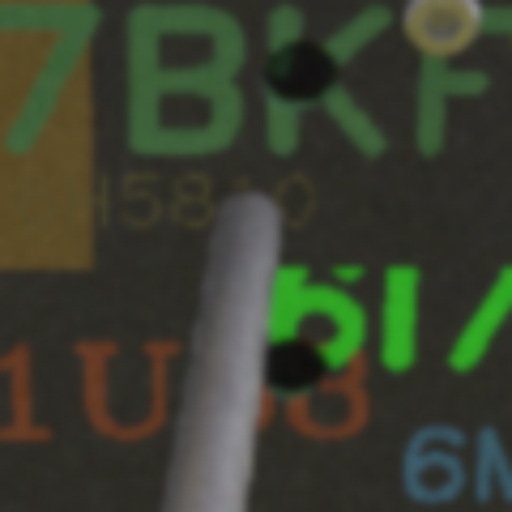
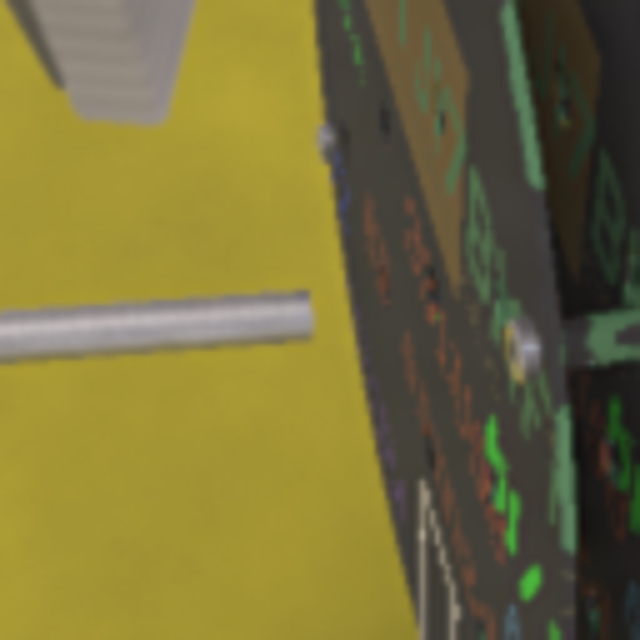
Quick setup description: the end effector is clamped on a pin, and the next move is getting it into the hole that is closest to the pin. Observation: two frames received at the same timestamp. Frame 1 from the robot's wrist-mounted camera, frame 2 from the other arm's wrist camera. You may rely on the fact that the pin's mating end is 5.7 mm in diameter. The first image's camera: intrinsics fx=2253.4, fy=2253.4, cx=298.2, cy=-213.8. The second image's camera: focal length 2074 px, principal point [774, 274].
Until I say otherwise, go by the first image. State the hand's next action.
Swing the pin's tail end 6° to the right, pivoting on its tip. Move the pin 5.3 mm to the right and 2.7 mm toward the viewer. Then slide it straight in.
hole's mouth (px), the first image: [300, 77]
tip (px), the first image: [248, 222]
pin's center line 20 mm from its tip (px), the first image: [226, 362]
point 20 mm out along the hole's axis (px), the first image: [309, 190]
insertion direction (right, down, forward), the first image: [-0.04, -0.36, 0.93]
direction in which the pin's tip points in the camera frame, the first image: [0.06, -0.36, 0.93]
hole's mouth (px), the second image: [501, 304]
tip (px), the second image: [310, 315]
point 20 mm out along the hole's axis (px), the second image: [319, 331]
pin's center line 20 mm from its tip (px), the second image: [121, 329]
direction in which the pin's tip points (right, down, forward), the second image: [0.97, -0.07, 0.25]
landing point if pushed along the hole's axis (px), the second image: [489, 290]
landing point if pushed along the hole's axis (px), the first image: [245, 105]
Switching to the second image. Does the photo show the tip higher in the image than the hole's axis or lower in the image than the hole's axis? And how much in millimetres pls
1.8 mm higher
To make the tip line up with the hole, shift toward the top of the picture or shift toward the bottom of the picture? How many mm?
1.8 mm down
